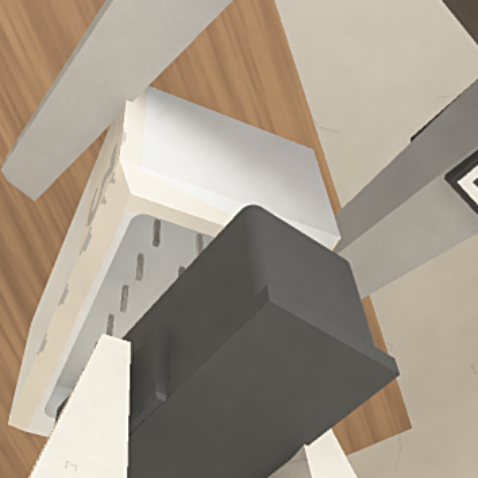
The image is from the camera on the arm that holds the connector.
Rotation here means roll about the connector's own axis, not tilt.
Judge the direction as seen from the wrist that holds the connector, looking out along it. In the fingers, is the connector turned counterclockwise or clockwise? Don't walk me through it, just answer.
clockwise
